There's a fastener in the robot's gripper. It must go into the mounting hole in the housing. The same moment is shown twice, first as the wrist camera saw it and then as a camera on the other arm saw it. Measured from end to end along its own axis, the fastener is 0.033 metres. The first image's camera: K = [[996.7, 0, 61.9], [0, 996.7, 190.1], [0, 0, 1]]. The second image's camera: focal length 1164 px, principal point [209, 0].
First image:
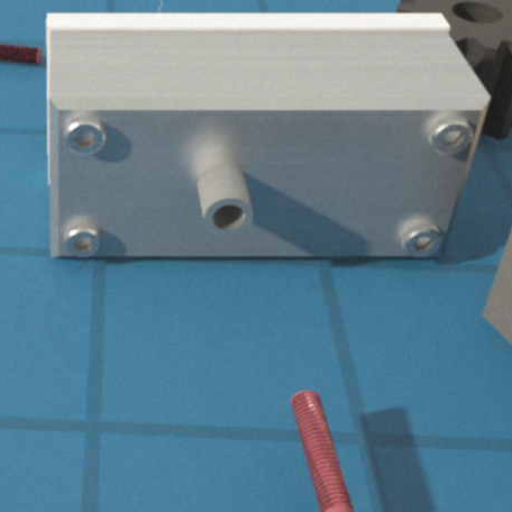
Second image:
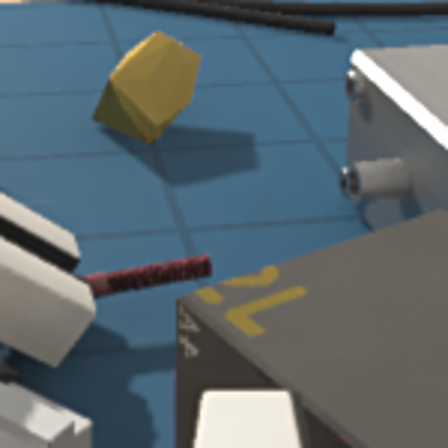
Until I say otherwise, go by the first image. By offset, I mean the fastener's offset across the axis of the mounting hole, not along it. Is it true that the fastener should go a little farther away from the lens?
No

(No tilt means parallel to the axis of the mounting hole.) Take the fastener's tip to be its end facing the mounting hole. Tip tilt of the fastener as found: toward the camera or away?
As found, the tip is tilted 3.6° toward the camera.

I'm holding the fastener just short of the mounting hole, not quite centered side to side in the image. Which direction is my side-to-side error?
Rightward.
